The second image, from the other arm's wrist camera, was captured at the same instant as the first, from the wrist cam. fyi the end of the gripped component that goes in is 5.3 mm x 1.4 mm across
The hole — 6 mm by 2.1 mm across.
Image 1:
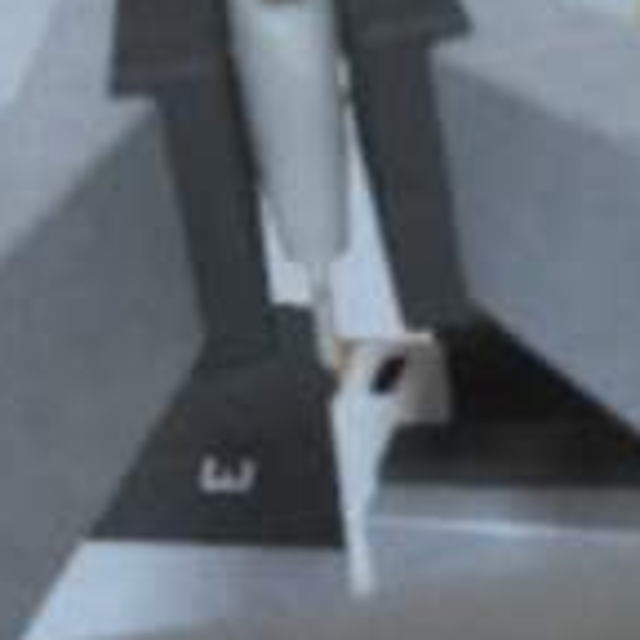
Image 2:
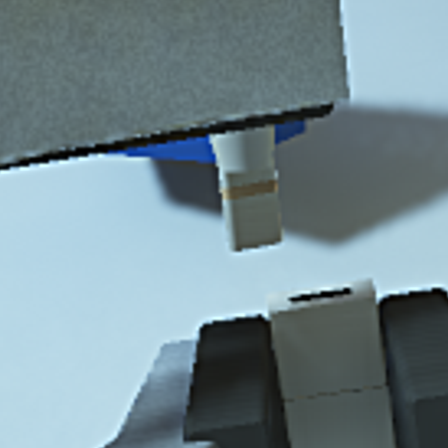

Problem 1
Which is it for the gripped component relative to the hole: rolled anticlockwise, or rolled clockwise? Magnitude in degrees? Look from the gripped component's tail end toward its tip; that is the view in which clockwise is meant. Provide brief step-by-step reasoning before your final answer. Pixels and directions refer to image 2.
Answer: Across its tip, its midline runs from (230, 251) to (282, 241)
Matched to the hole, that would run from (228, 249) to (284, 243)
So it's rolled about 19° anticlockwise
=> 19 deg anticlockwise

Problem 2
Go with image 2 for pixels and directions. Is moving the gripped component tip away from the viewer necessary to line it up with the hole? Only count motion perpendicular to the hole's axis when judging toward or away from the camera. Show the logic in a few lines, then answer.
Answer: Image 2: tip at (256, 246), hole at (320, 295)
Image 1: tip at (329, 350), hole at (388, 374)
Let g be the gap along the axis, d the offset away from image 2's camera, and s the offset to the right in image 2
s ≈ -5.2 mm
In image 2 it looks 5.3 mm out along the axis: 0.96 g + 0.29 d + 0.01 s = 5.3
In image 1 it looks -3.9 mm across the axis (right is positive): -0.97 d + 0.26 s = -3.9
Solving: g = 4.8 mm, d = 2.6 mm
=> No

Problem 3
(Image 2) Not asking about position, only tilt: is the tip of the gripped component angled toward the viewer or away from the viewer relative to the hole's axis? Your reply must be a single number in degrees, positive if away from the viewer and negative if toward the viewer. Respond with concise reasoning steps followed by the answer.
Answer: Tip at (256, 246)
10 mm back along its center line: (243, 139)
If it were straight, that would be at (239, 140)
The difference has a component of 0.6 px away from the viewer
At about 2.11 px/mm, that's 0.6 / 2.11 = 0.3 mm
Its tail end leans asin(0.3 / 10) = 2° that way, so its tip points toward the viewer
=> -2

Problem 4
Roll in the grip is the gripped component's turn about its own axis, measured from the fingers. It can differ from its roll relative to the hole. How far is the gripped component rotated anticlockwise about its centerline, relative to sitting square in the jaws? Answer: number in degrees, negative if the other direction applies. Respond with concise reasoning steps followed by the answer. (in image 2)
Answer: Across its tip, its midline runs from (230, 251) to (282, 241)
Square in the fingers, that would run from (230, 251) to (282, 241)
So it's rolled about 0°
=> 0
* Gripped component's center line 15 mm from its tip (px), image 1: (301, 148)
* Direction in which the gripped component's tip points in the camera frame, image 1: [0.14, 0.94, 0.31]
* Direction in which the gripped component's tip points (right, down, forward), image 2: [0.12, 0.94, 0.31]
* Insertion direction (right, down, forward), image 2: [0.15, 0.93, 0.34]
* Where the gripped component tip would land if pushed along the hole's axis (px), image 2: (264, 295)
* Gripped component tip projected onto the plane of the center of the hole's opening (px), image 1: (336, 410)

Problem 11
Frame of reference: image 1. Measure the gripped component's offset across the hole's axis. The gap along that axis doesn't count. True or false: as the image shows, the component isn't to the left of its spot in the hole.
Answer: False

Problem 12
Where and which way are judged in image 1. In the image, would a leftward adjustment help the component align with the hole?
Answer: No
